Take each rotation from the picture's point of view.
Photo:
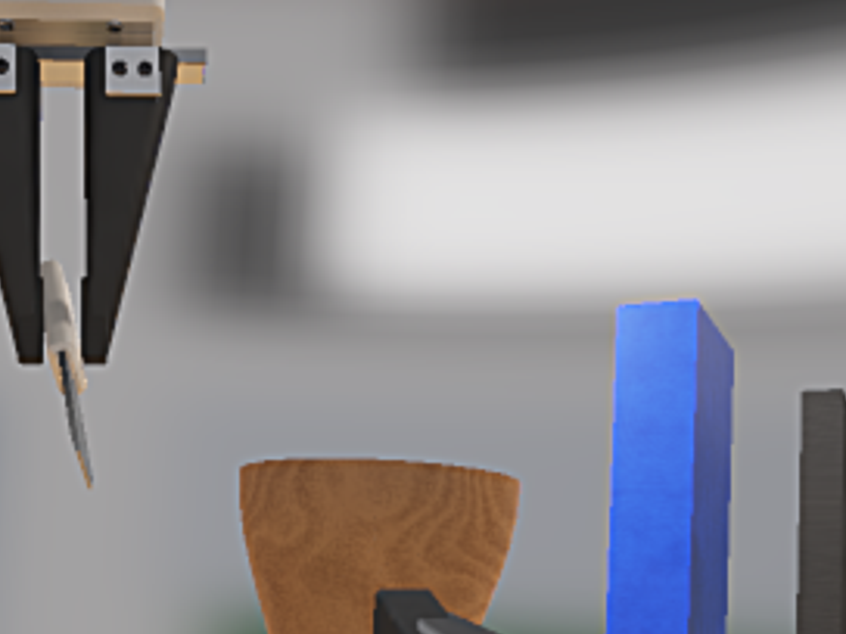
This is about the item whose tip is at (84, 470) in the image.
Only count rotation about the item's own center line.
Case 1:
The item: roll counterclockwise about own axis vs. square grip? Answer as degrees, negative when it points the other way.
+15

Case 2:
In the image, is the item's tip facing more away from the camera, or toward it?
Toward
